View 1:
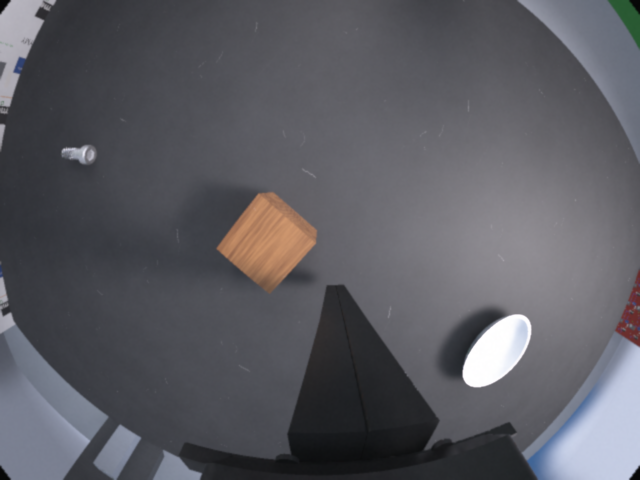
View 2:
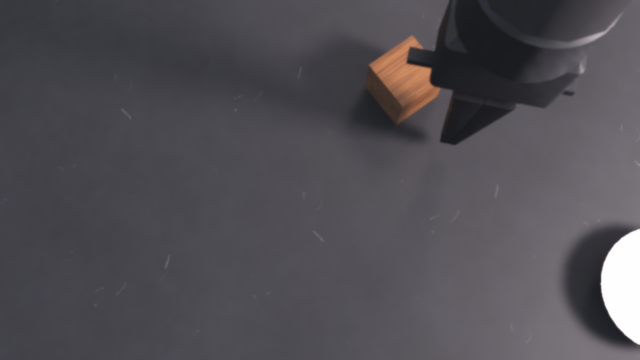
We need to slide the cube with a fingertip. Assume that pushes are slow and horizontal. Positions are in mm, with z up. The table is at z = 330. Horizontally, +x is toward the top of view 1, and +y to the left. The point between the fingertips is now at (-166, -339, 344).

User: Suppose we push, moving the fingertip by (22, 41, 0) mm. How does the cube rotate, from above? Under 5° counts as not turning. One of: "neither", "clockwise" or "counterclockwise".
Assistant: clockwise

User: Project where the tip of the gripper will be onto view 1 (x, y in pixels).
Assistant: (273, 258)

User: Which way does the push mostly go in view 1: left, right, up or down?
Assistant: left
